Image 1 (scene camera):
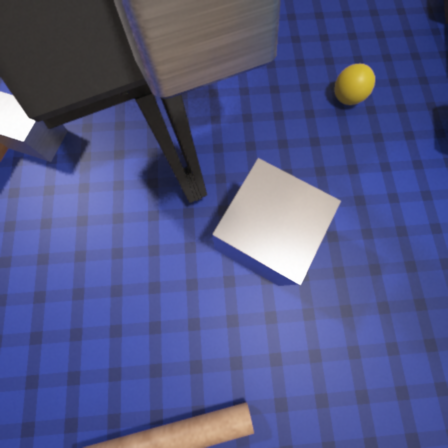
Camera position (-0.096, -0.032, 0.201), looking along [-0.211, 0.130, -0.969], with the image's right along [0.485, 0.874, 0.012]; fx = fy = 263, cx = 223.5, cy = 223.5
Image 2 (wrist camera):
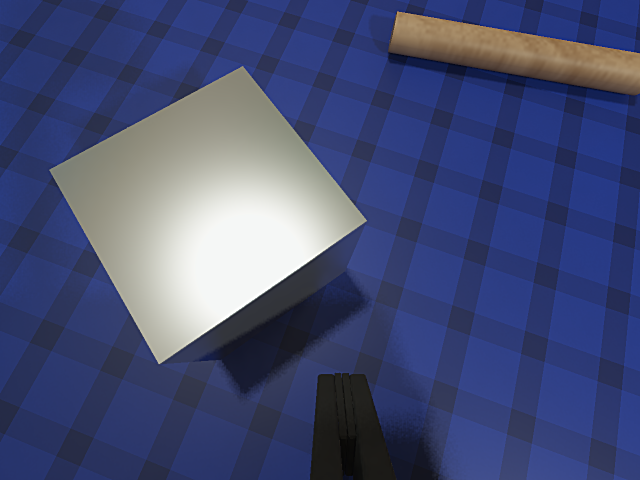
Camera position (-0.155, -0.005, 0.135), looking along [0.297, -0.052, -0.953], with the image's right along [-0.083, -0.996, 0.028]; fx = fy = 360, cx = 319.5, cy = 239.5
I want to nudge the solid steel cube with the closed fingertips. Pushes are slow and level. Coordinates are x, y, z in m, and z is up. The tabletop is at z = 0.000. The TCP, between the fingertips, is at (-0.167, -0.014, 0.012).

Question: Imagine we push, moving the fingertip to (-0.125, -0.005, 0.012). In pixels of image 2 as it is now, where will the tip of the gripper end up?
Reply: (304, 267)

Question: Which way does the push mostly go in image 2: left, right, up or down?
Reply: up

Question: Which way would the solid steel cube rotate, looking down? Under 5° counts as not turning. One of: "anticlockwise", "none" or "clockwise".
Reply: anticlockwise
